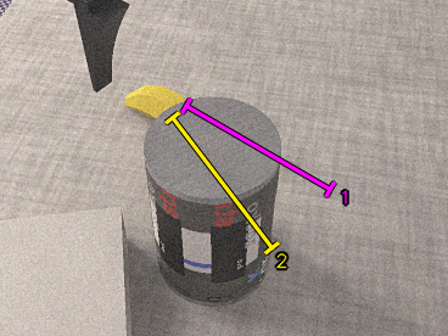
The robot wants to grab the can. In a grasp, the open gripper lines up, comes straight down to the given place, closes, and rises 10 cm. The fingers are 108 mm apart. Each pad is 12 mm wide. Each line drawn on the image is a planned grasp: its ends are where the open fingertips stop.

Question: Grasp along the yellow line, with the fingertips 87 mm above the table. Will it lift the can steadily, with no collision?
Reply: Yes.
